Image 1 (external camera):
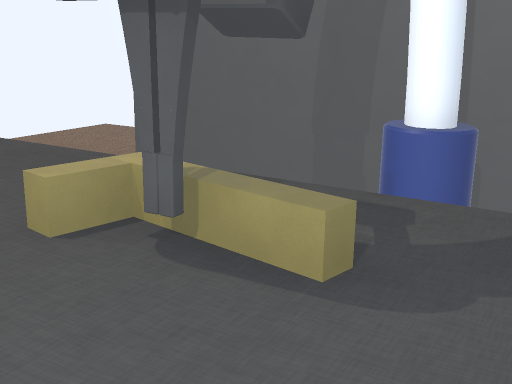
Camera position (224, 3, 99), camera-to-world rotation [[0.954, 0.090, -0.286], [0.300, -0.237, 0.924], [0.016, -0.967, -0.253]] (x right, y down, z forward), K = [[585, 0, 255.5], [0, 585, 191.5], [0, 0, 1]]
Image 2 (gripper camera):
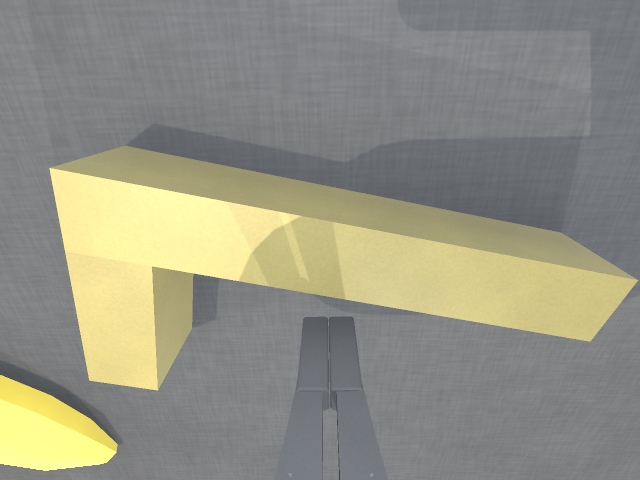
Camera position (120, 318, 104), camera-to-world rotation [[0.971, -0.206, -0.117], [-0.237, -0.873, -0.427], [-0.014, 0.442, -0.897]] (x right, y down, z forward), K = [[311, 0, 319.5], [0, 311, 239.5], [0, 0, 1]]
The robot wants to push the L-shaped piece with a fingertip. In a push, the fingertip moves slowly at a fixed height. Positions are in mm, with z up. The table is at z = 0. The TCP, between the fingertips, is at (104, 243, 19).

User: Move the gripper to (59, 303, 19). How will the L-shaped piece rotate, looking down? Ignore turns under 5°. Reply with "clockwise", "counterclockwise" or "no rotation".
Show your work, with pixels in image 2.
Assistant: The push goes from (328, 325) to (132, 198).
In image 2, it goes mostly left.
The center of mass is at (294, 256). Projected to the push's height, it's at (293, 260).
The push's line passes below the center of mass.
Pushing left, below the center of mass, turns it clockwise.
Answer: clockwise

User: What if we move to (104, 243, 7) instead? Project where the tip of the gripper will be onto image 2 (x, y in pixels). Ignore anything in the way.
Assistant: (328, 305)

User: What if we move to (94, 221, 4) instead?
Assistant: (317, 346)
